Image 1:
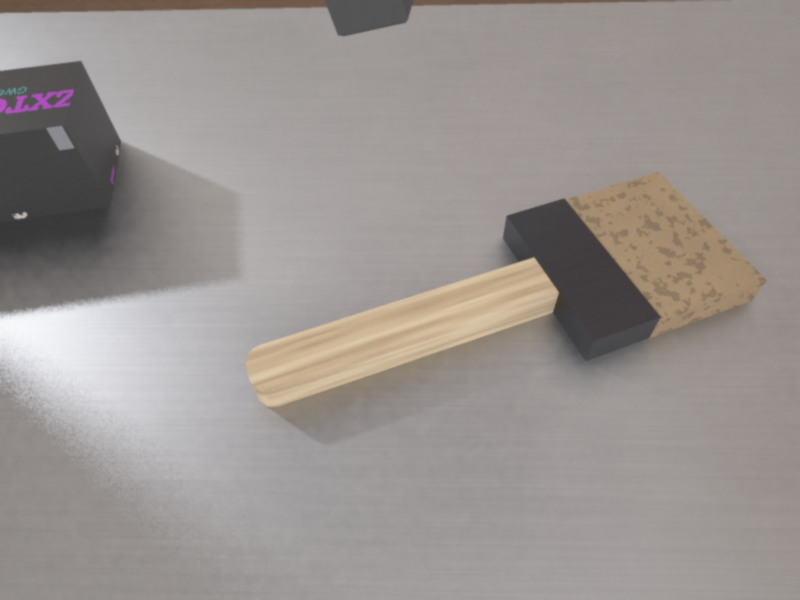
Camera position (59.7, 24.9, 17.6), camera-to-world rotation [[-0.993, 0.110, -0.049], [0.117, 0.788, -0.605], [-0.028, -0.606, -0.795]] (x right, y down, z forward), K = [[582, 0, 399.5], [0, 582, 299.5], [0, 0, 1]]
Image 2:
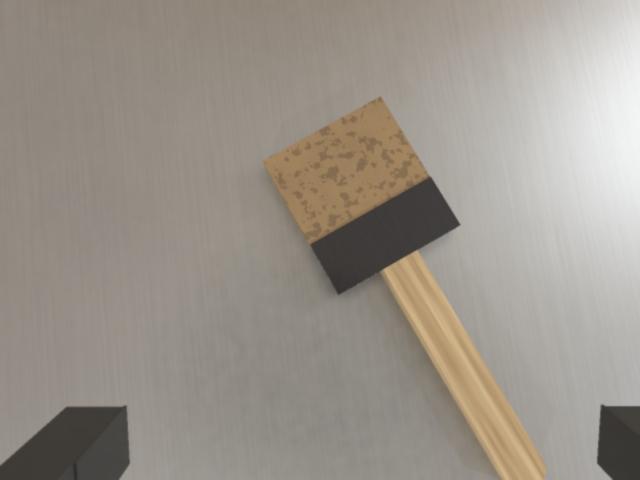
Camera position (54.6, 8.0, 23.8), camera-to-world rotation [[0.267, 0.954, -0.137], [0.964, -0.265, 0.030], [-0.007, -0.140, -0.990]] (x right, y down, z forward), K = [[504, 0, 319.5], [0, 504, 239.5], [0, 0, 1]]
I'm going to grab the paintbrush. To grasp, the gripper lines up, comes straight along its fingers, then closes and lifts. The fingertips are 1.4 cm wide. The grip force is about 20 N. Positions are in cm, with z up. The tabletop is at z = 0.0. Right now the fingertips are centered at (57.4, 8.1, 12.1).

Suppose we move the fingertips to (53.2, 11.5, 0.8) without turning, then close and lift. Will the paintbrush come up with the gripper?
Yes

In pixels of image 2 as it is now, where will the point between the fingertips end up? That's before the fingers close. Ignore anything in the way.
(387, 260)
